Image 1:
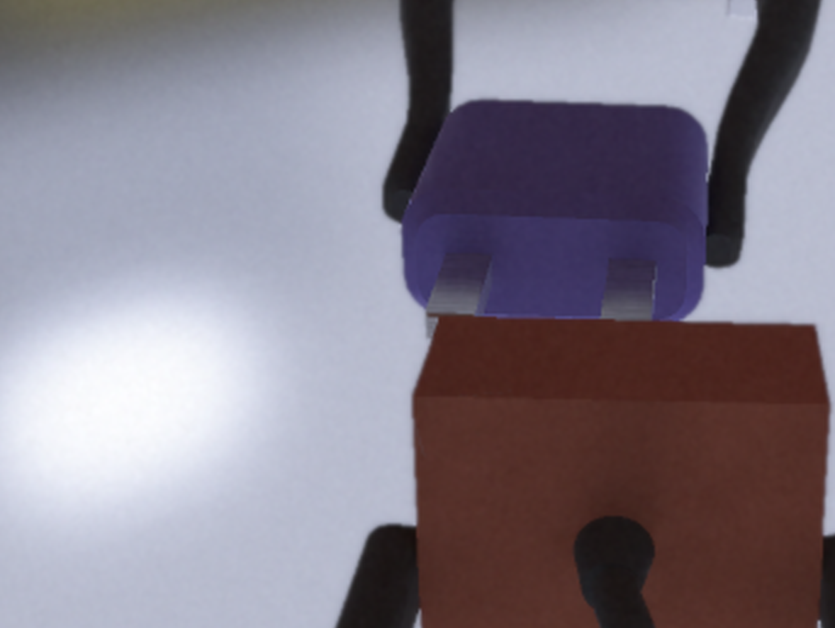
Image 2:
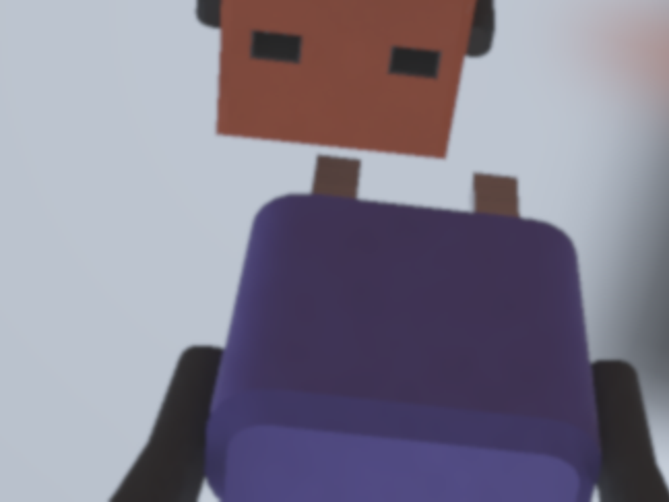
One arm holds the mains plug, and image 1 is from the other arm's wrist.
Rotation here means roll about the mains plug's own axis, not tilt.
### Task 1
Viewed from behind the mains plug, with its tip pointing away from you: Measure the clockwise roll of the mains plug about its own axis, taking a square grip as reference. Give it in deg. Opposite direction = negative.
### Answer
+6
